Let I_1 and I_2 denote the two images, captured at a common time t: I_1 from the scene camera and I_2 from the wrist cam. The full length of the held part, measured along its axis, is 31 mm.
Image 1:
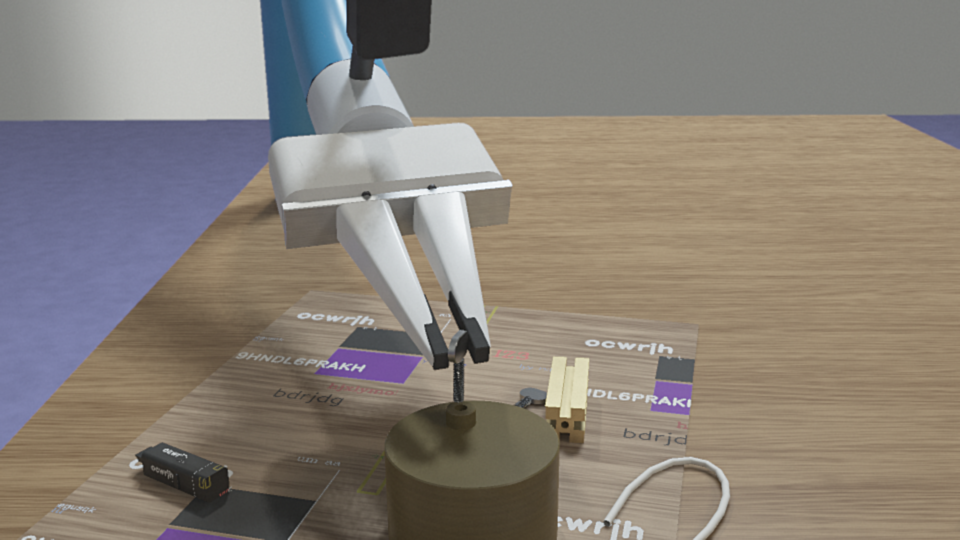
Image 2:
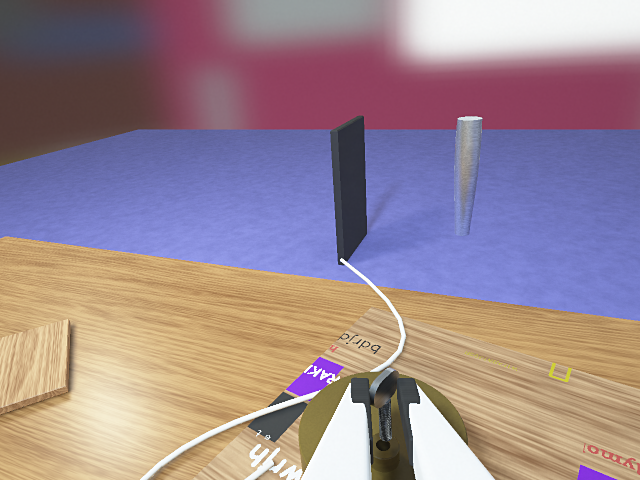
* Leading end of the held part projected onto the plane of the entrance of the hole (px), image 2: (385,444)
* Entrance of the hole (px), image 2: (383,445)
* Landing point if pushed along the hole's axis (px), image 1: (458,408)
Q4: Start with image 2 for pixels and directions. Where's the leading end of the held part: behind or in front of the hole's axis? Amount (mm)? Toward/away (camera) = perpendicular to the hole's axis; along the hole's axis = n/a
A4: 0.5 mm behind
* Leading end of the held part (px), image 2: (385,436)
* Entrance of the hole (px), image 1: (460,407)
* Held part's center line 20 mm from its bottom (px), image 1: (458,358)
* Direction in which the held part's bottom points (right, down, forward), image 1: [-0.01, 0.94, 0.34]
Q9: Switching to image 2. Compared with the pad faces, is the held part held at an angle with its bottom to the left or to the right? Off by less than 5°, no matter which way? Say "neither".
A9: neither
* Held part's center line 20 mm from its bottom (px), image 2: (384,398)
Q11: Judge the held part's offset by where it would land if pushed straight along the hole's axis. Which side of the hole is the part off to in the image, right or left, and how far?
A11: Right, 1.1 mm
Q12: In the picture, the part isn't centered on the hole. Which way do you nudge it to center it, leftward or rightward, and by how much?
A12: Leftward, 1.1 mm
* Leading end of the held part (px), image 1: (458,400)
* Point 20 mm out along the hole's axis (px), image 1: (460,365)
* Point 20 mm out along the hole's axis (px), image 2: (382,407)
